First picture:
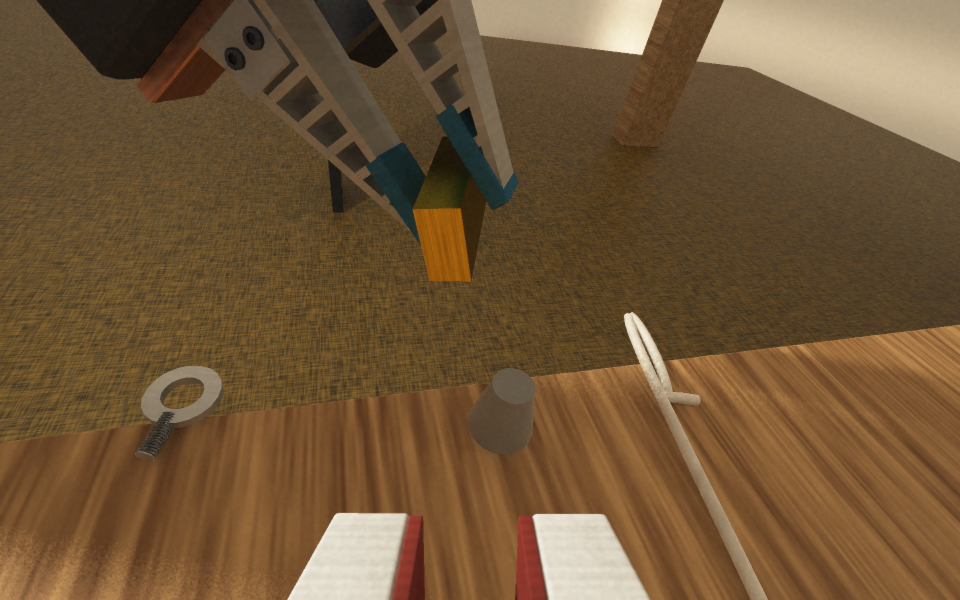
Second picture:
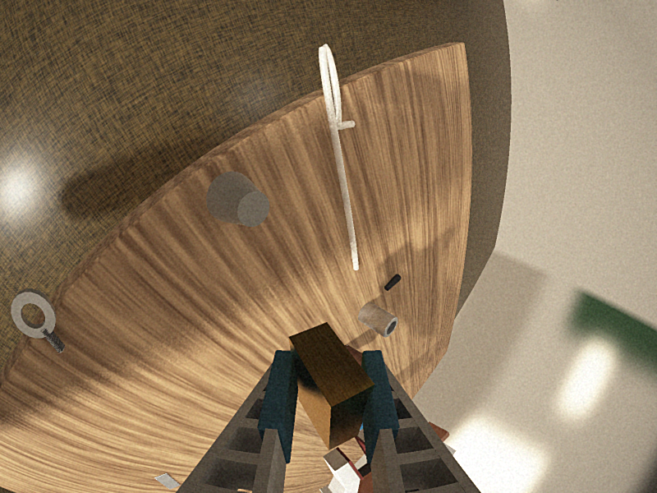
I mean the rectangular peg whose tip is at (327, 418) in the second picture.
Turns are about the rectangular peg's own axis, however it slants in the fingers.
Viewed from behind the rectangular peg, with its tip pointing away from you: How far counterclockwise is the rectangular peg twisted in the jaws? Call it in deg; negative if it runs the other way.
29.1
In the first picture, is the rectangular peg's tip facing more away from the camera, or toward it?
Toward
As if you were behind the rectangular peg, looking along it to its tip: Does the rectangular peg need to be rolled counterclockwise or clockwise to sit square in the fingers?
Clockwise
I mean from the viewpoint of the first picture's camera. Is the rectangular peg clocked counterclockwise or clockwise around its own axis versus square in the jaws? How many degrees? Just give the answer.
Clockwise, 29.1 degrees
